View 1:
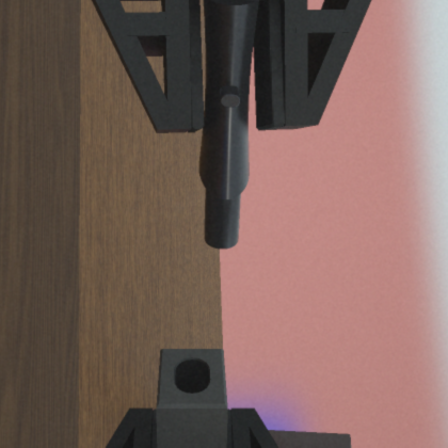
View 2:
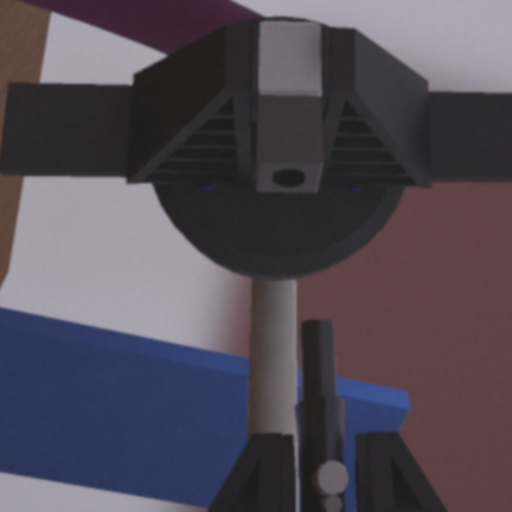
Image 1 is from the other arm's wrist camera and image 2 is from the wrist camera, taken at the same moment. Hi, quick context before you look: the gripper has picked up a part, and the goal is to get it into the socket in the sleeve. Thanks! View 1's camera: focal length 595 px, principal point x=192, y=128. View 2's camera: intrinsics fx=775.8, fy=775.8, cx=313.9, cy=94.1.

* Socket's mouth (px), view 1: x=191, y=374
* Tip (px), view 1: x=221, y=236
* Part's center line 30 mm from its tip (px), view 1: x=229, y=21
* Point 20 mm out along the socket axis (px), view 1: x=191, y=260
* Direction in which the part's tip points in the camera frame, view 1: [-0.02, 0.93, 0.38]
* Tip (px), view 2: x=316, y=323
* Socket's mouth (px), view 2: x=288, y=178
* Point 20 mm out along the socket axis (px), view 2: x=288, y=305
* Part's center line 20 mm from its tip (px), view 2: x=321, y=480
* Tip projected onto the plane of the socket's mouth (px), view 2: x=314, y=175
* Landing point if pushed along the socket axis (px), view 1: x=218, y=368

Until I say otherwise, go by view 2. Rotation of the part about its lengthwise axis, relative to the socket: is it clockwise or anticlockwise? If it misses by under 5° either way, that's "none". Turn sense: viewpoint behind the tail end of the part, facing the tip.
none

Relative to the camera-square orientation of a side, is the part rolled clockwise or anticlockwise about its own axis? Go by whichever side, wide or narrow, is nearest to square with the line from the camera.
Clockwise

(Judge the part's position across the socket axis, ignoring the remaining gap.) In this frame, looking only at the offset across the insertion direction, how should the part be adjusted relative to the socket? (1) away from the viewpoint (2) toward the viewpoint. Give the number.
1

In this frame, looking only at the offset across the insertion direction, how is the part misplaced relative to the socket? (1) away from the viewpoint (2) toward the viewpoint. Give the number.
2

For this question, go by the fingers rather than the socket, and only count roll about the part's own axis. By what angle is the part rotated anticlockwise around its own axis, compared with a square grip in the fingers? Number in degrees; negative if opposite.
-6

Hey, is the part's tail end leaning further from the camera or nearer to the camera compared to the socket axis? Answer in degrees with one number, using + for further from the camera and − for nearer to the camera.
2

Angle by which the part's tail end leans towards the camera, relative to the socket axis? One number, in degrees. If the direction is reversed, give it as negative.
-2

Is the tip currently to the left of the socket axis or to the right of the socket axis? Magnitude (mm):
Right, 4.1 mm

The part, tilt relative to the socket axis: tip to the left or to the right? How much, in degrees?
Left, 1°

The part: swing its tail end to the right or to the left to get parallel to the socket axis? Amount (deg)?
Left, 1°
